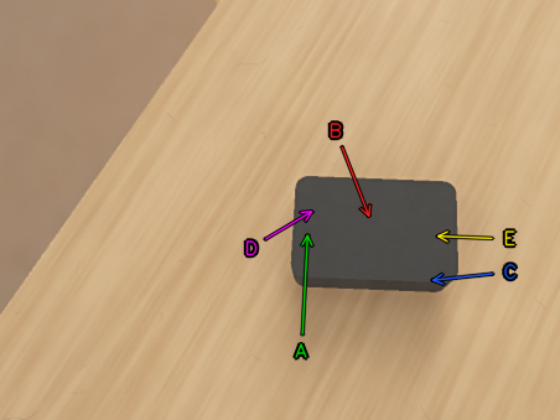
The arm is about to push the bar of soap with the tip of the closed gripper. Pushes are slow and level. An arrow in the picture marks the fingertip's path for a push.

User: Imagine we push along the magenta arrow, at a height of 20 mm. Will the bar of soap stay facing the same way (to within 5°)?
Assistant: No.
